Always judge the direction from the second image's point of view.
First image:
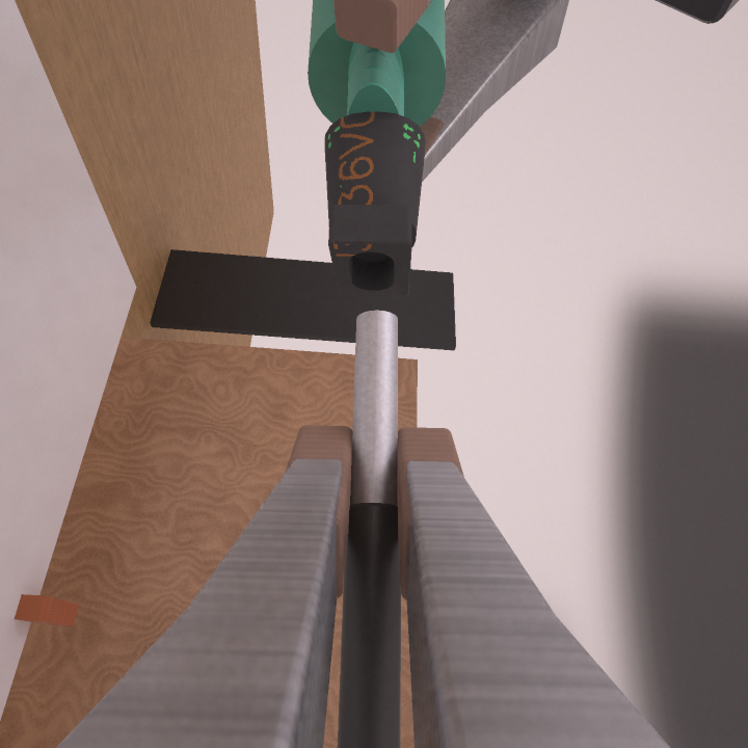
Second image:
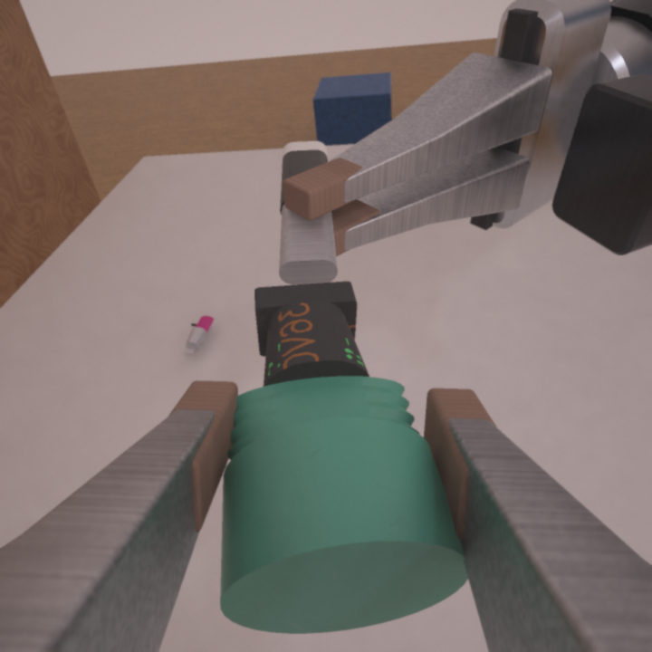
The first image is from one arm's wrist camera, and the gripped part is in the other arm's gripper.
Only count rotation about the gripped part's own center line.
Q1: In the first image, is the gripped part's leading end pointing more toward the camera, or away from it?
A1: toward
